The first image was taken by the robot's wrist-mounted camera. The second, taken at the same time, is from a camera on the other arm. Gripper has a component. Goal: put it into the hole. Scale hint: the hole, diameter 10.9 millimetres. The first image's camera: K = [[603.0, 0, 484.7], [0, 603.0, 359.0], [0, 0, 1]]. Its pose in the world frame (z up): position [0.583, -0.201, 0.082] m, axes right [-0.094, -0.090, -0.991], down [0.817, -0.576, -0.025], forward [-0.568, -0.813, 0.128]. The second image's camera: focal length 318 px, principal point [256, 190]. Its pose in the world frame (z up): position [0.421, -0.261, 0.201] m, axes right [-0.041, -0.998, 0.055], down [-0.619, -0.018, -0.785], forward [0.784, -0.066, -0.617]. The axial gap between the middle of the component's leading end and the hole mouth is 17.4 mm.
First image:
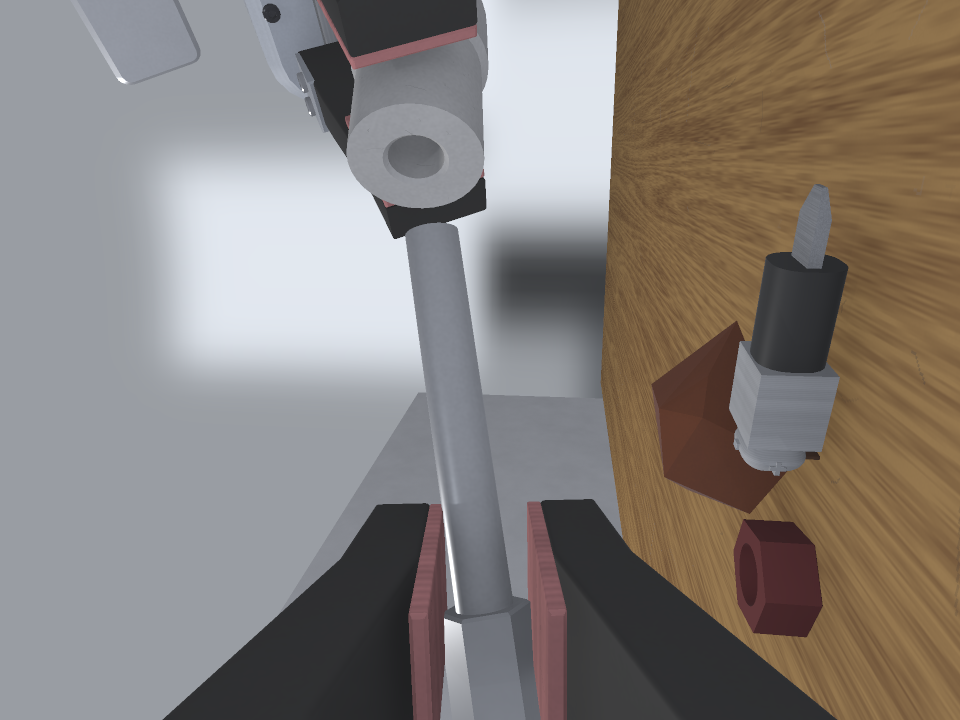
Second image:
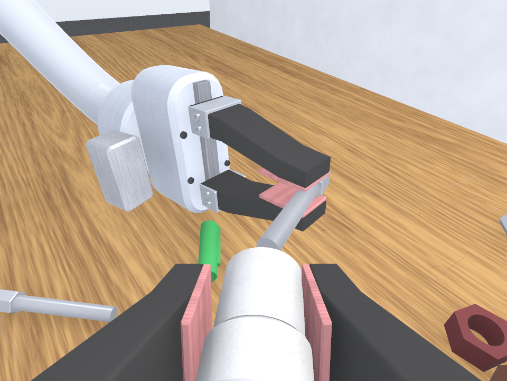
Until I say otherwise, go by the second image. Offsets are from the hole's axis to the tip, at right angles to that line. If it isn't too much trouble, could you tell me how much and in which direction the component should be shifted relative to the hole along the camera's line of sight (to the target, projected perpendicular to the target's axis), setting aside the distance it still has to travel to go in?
3.2 mm toward the camera
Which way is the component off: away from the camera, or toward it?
away
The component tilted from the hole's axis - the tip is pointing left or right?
Left
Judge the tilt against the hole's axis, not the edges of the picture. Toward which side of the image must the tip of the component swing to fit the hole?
Right
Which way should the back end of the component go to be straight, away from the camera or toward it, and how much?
Toward the camera, 6.0 degrees.
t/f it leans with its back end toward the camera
false
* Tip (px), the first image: [431, 233]
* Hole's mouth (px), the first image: [416, 161]
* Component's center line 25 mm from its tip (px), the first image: [451, 370]
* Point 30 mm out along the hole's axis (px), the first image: [410, 290]
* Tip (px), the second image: [267, 248]
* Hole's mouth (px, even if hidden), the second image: [263, 276]
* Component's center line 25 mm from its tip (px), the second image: [288, 219]
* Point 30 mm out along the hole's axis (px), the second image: [267, 222]
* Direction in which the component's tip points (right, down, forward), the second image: [-0.41, 0.38, -0.83]
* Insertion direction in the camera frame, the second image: [-0.08, 0.53, -0.85]
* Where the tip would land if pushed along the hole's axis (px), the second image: [264, 282]
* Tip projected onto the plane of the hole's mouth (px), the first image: [433, 162]
